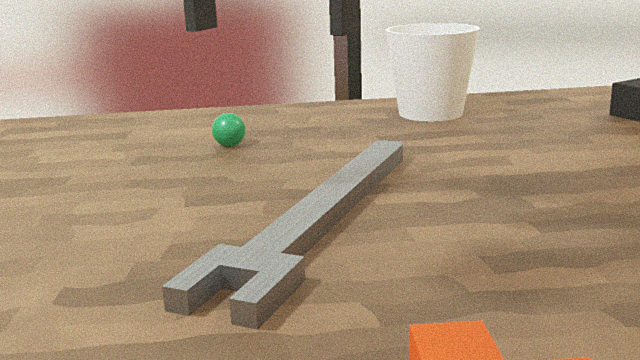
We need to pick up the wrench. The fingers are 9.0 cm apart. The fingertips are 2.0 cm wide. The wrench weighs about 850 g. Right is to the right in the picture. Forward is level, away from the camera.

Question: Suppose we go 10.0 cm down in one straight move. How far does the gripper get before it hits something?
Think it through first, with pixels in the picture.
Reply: Path of the gripper's tip: (269, 31) to (278, 189)
Height above the table: 12.2 cm to 2.2 cm
Nothing is in the way.
Answer: All the way
